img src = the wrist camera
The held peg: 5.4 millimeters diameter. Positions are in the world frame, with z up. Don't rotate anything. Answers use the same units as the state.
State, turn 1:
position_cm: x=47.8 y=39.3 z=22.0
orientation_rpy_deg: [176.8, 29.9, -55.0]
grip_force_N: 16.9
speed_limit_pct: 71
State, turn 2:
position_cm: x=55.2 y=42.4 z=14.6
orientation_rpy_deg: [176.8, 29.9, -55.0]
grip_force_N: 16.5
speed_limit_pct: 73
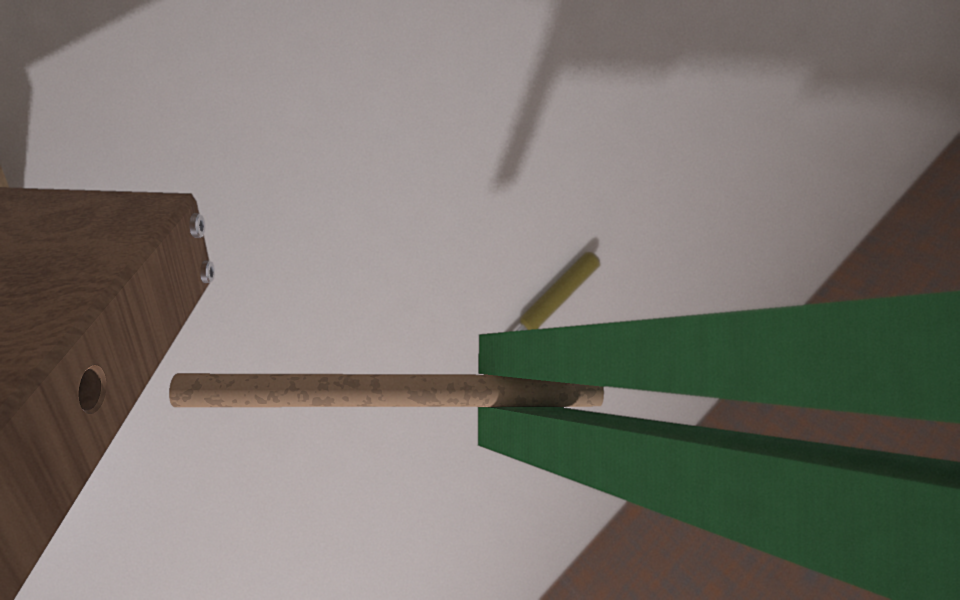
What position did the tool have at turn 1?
x=47.8 y=39.3 z=22.0
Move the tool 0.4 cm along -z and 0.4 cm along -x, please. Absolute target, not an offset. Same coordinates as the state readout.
x=54.8 y=42.4 z=14.2
